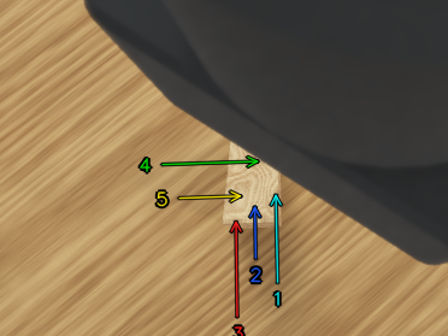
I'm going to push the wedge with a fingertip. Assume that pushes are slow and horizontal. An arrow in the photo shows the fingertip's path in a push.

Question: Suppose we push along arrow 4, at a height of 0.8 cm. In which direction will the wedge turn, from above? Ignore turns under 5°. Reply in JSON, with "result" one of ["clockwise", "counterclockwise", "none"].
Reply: {"result": "clockwise"}

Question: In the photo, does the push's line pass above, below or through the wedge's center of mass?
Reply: Above it

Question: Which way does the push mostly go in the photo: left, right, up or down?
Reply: right

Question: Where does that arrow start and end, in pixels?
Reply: From [162, 164] to [257, 161]
